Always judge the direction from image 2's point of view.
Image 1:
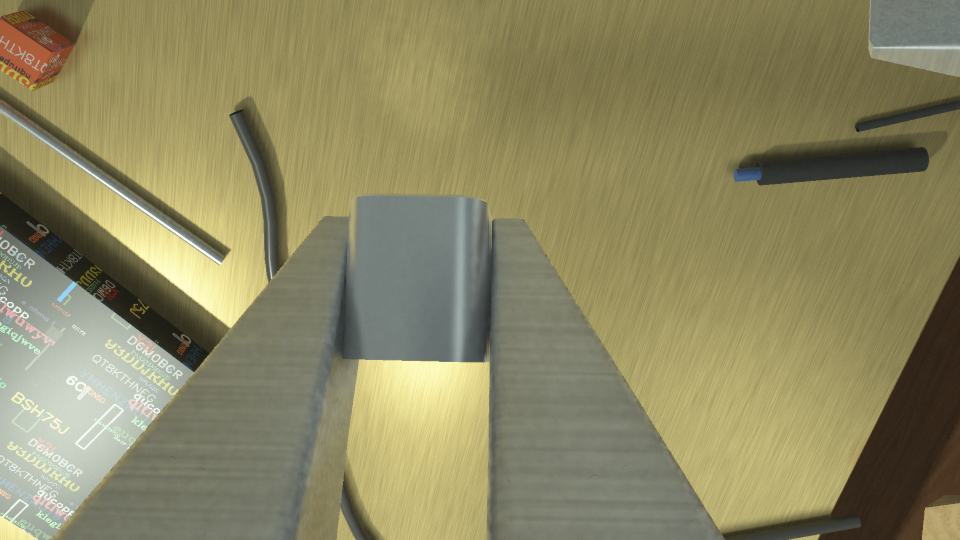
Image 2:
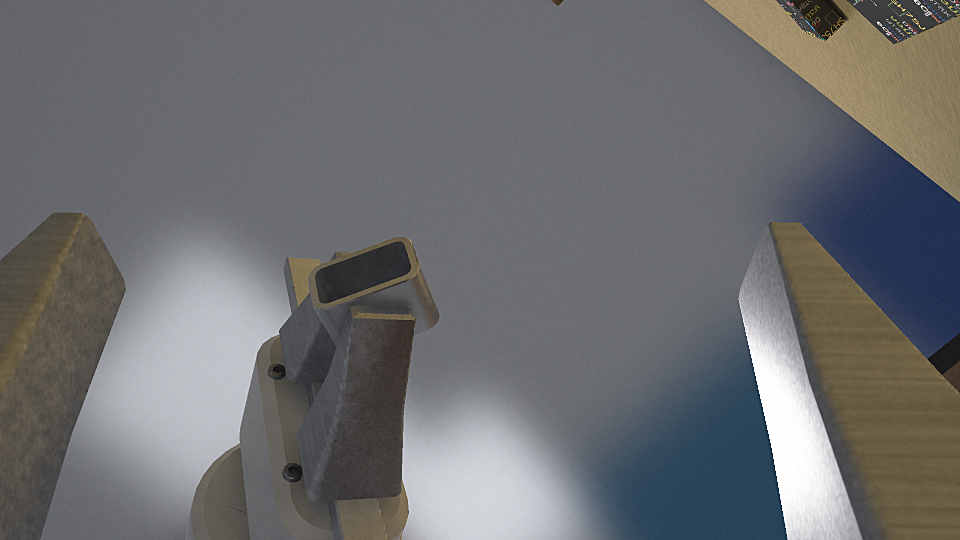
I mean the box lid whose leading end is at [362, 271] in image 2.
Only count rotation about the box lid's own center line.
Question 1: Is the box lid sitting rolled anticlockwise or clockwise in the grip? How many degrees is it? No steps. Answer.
2° clockwise
